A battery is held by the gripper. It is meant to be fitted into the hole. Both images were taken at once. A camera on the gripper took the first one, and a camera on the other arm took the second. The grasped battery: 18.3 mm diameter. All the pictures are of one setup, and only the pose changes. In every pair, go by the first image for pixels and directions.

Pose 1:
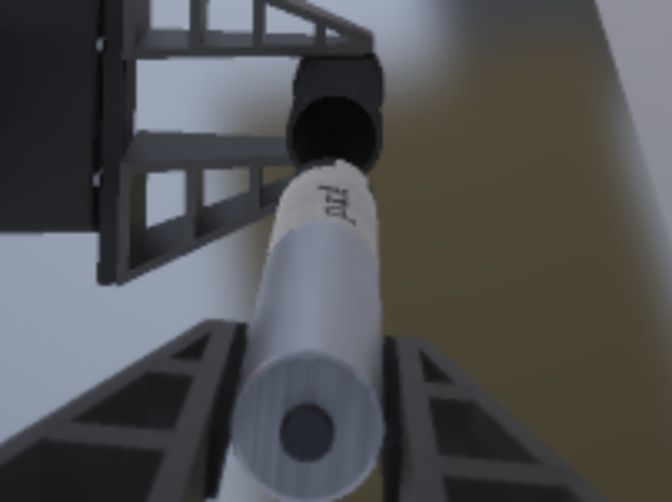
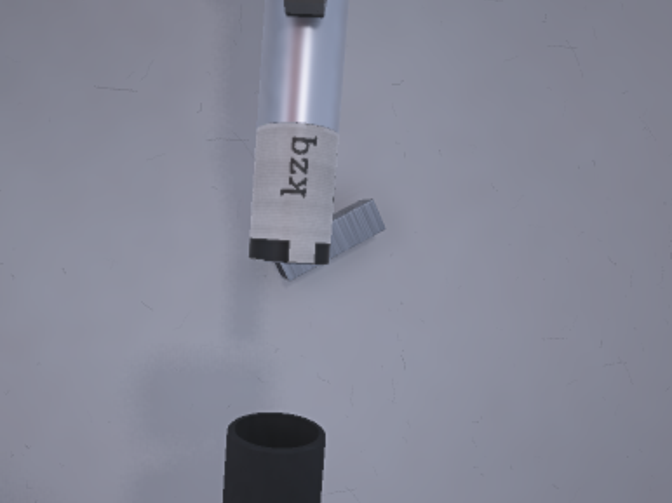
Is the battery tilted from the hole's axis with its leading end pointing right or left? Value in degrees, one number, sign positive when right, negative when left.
0
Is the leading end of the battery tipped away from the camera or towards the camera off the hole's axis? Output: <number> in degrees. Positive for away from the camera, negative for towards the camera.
0
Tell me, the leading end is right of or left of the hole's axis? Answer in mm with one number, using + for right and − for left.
0.0

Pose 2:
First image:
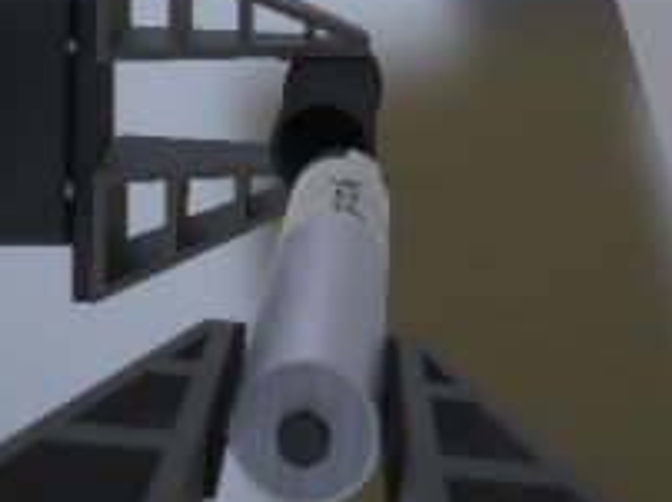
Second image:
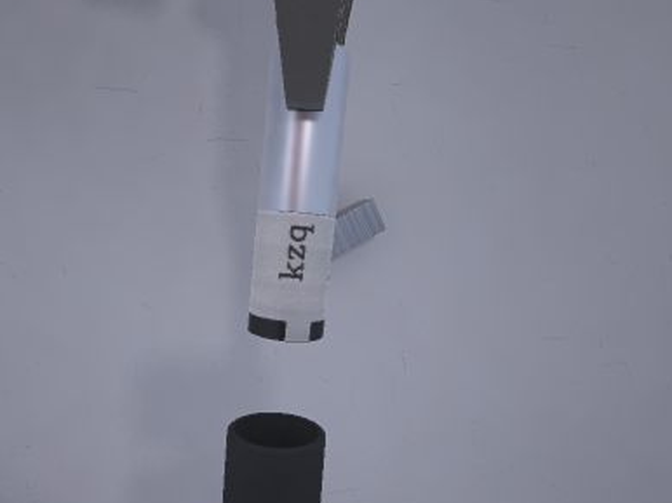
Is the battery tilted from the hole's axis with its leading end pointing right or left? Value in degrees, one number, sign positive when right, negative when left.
1
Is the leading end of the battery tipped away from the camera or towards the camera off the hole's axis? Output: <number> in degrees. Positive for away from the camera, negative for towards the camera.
-1
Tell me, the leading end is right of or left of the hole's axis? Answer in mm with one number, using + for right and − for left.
5.1

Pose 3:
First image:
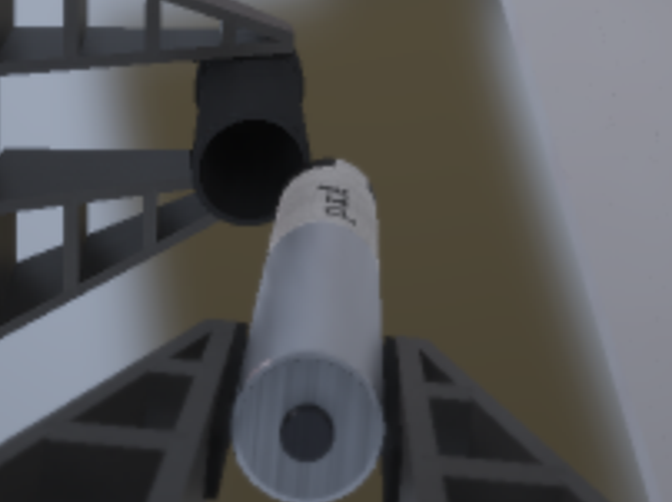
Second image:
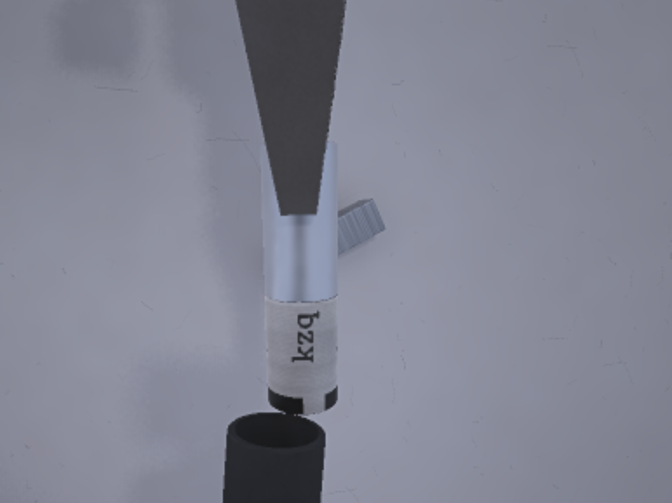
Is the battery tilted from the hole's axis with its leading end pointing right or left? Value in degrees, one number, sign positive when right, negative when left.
7
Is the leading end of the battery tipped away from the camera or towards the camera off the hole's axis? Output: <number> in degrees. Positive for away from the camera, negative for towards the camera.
6
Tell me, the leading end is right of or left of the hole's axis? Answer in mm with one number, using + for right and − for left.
13.5

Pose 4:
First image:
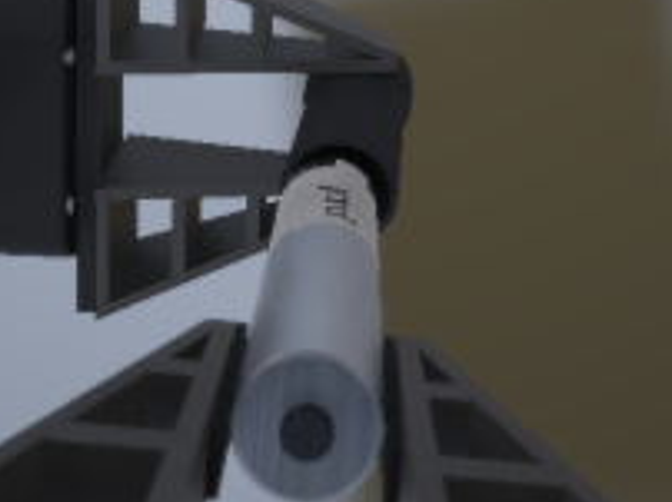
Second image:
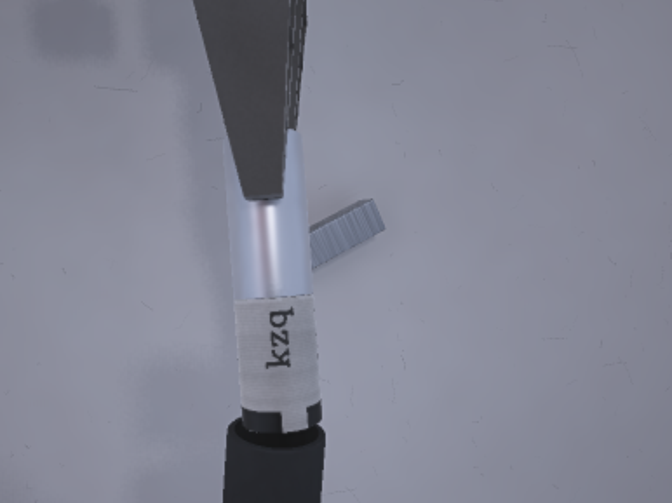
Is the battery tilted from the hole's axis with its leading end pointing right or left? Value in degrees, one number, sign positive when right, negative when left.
-3
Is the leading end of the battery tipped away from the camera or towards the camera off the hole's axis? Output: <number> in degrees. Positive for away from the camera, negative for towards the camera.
9
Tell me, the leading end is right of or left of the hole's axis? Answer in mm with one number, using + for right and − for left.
-1.5

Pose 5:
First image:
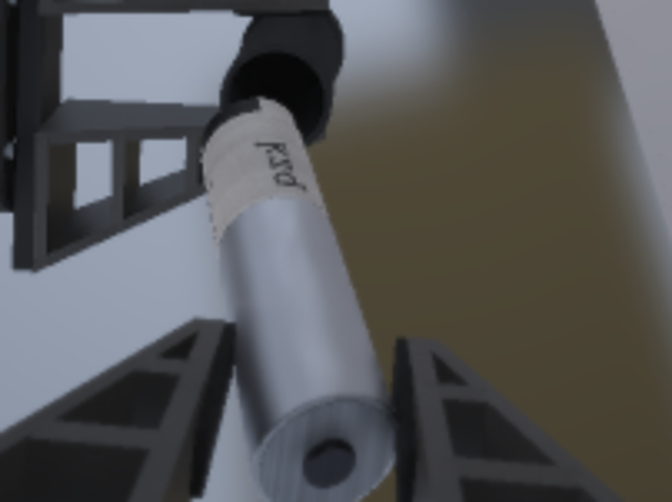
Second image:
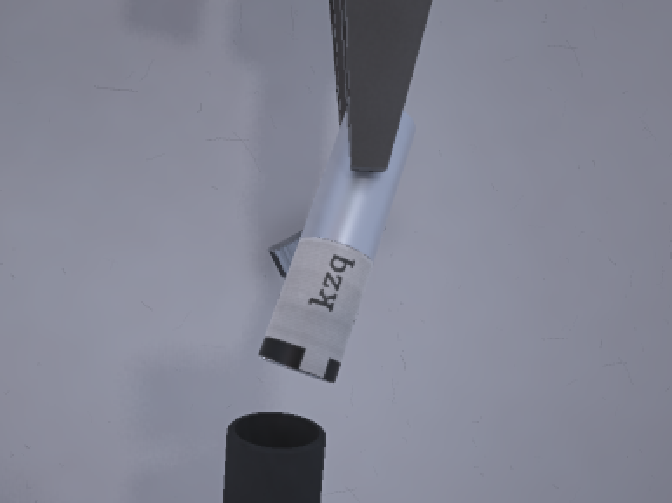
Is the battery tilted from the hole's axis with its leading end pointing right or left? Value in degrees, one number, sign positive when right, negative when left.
-20
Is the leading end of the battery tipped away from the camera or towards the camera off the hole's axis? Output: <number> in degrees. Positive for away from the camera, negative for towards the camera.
-10
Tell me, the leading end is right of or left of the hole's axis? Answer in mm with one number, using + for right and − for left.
-2.1

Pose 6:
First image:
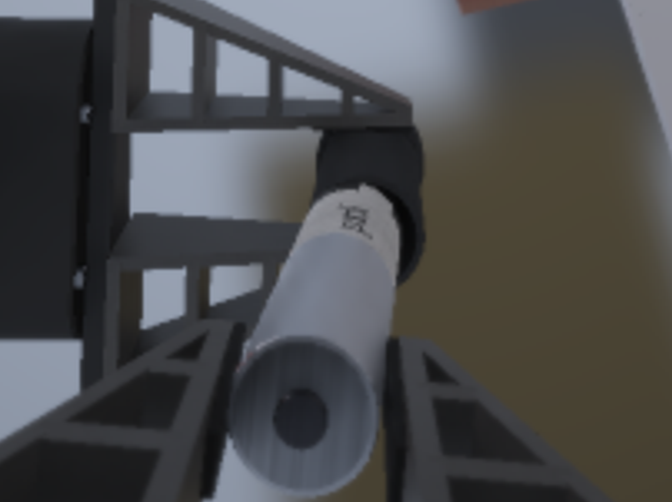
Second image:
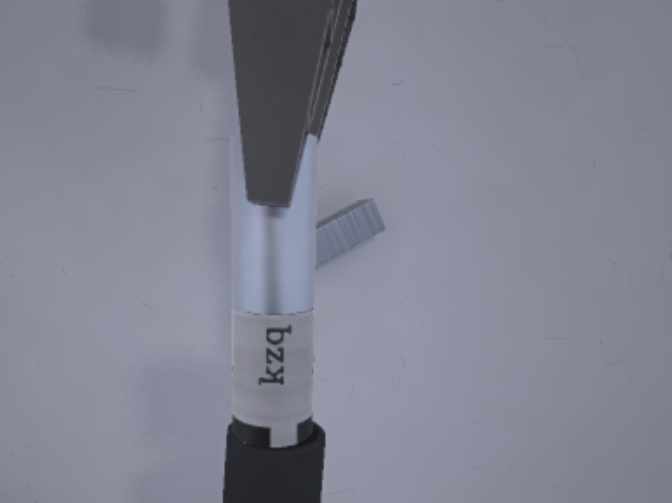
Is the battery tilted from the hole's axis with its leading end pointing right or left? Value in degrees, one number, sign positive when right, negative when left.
3
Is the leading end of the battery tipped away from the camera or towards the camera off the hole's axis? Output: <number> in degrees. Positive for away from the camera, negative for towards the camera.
3
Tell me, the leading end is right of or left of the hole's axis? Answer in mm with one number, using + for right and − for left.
-2.3
